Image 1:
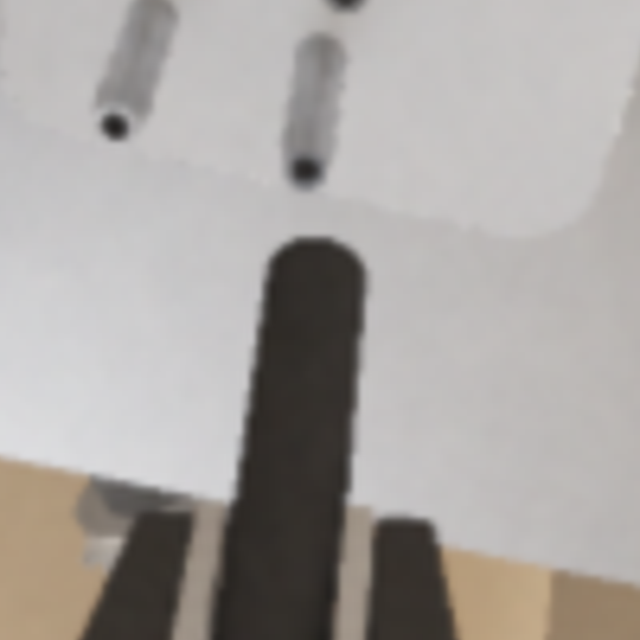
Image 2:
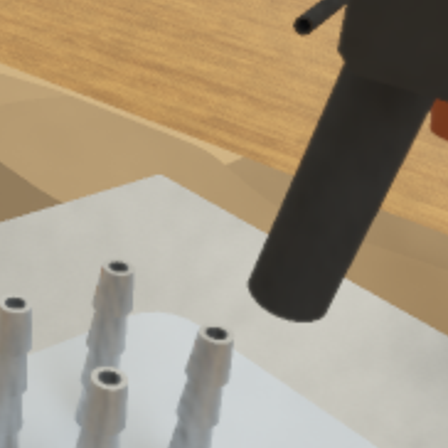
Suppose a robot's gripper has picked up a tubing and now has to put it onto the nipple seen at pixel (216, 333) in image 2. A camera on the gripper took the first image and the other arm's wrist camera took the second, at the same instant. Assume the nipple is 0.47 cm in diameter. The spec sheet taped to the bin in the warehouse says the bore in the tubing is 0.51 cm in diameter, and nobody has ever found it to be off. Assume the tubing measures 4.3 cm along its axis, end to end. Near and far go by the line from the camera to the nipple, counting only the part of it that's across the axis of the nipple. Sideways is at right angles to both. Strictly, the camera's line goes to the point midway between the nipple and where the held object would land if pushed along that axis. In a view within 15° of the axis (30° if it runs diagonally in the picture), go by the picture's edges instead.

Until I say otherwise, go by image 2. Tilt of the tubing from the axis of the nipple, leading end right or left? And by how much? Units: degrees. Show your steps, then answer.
Leading end at (286, 297)
20 mm back along its center line: (367, 126)
If it were straight, that would be at (335, 112)
The difference has a component of 33.7 px right
At about 12.05 px/mm, that's 33.7 / 12.05 = 2.8 mm
Its rear end leans asin(2.8 / 20) = 8° that way, so its leading end points left
So: 8° left

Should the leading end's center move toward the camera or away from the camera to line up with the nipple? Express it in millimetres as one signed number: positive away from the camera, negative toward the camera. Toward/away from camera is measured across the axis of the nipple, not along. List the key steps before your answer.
Image 2: leading end at (286, 297), nipple at (216, 333)
Image 1: leading end at (316, 275), nipple at (304, 170)
Let g be the gap along the axis, d the offset away from image 2's camera, and s the offset to the right in image 2
s ≈ 5.7 mm
In image 2 it looks 5.1 mm out along the axis: 0.84 g + 0.55 d - 0.02 s = 5.1
In image 1 it looks 2.1 mm across the axis (right is positive): 0.86 d + 0.51 s = 2.1
Solving: g = 6.8 mm, d = -0.9 mm
So: 0.9

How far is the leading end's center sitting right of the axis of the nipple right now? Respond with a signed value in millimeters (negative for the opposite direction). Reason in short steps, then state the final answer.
Leading end at (286, 297), nipple at (216, 333)
Gap along the axis ≈ 6.7 mm
Pushed straight on, it lands at (271, 352)
Its miss has a component of 58.0 px right
Scale that way ≈ 10.13 px/mm
Offset = 58.0 / 10.13 = 5.7 mm
So: 5.7

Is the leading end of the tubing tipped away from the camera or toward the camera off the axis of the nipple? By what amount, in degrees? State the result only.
4° away
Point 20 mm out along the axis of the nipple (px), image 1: (286, 293)
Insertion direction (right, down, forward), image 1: [0.00, -0.58, 0.82]
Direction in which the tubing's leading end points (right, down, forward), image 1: [0.02, -0.70, 0.72]
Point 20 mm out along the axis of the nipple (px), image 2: (256, 162)
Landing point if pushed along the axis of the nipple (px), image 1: (321, 235)

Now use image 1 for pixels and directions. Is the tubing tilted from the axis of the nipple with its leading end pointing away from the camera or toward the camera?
Toward

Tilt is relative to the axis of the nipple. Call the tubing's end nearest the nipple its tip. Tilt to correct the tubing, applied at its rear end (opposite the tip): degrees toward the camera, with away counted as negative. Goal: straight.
9°
